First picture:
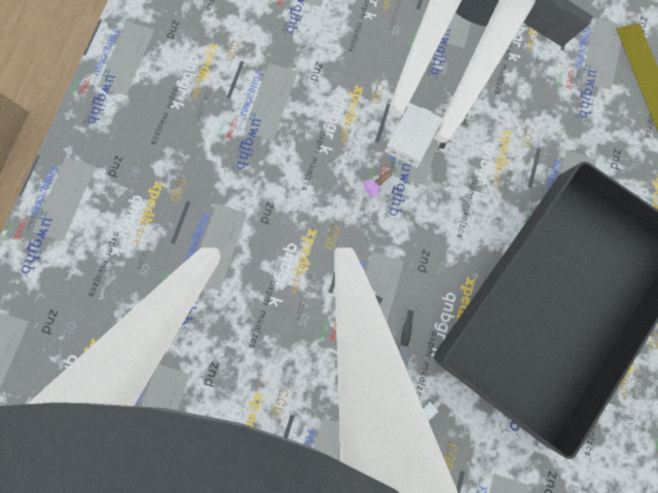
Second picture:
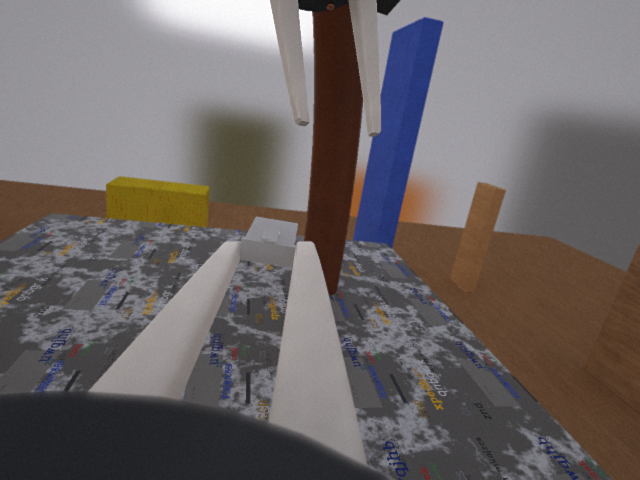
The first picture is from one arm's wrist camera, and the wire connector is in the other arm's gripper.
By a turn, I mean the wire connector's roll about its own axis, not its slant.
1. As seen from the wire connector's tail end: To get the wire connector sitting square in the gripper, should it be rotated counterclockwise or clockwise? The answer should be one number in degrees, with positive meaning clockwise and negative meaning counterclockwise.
-10
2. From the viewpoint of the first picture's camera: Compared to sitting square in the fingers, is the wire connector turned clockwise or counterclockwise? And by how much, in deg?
10 deg counterclockwise
